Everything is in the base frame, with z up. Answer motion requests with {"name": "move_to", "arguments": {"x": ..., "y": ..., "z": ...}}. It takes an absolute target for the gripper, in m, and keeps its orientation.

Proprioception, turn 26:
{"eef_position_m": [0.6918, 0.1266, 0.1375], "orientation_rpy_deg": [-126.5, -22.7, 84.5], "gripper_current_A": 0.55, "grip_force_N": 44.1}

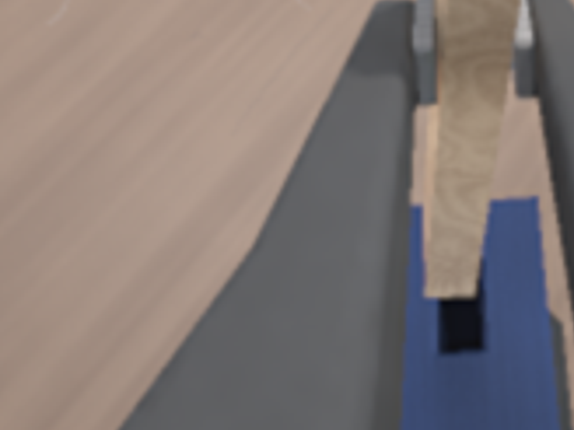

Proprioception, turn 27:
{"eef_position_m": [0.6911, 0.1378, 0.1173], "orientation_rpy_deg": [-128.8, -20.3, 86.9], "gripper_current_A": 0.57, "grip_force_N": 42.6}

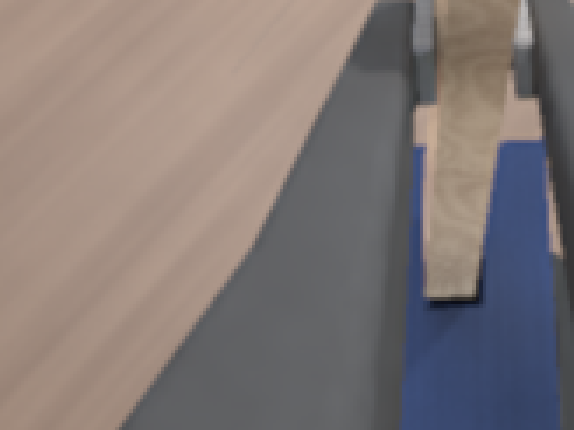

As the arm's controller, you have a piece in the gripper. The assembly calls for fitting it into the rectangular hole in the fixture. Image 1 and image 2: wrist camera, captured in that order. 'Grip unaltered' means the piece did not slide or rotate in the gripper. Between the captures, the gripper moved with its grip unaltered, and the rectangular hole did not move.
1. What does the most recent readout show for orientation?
[-128.8, -20.3, 86.9]
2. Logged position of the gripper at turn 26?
[0.6918, 0.1266, 0.1375]
